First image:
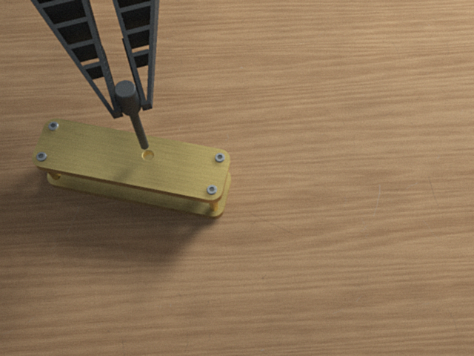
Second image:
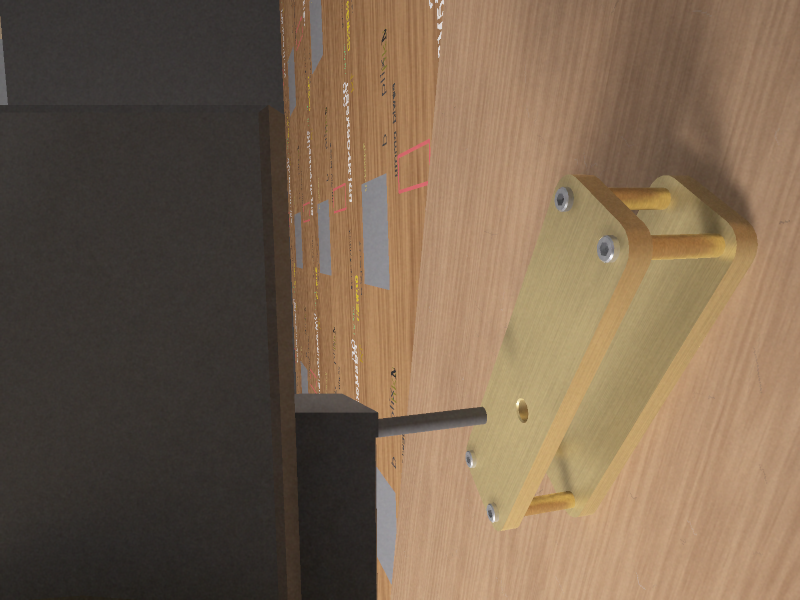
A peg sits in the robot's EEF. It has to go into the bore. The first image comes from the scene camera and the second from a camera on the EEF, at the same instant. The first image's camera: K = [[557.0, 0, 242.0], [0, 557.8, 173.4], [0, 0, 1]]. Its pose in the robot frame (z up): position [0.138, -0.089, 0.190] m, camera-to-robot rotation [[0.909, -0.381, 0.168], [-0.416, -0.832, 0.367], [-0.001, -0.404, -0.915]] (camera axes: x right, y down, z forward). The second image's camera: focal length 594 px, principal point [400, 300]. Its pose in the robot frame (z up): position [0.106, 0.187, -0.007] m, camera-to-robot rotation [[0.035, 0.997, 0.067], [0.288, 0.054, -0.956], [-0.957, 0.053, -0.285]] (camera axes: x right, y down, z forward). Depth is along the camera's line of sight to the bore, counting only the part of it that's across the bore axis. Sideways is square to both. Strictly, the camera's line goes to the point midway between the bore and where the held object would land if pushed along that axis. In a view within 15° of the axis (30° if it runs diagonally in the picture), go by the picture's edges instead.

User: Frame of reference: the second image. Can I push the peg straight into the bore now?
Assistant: Yes. It's lined up and straight, so slide it straight in.
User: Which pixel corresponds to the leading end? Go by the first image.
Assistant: [144, 145]
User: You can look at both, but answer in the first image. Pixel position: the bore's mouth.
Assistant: [147, 155]
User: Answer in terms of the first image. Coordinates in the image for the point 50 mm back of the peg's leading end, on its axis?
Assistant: [126, 94]
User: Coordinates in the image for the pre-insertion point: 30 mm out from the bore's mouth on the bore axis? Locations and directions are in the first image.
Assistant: [138, 128]
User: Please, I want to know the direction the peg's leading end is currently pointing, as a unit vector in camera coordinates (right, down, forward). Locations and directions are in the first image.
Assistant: [0.00, 0.40, 0.91]
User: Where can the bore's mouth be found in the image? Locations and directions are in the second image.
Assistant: [522, 410]
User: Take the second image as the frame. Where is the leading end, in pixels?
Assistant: [483, 415]
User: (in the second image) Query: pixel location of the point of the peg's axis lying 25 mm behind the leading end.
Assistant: [388, 426]
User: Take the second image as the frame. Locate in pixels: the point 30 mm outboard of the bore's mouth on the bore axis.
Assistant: [412, 423]
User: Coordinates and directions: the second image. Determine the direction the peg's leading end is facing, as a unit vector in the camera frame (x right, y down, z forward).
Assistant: [0.96, -0.06, 0.28]
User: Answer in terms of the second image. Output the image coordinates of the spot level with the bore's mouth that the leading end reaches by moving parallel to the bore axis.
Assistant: [522, 410]
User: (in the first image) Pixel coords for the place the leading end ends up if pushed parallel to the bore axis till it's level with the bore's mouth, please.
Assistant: [148, 155]
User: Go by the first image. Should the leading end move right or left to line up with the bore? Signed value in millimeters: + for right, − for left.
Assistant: 0.0
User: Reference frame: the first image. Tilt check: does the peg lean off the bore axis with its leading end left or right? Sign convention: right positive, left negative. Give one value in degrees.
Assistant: 0
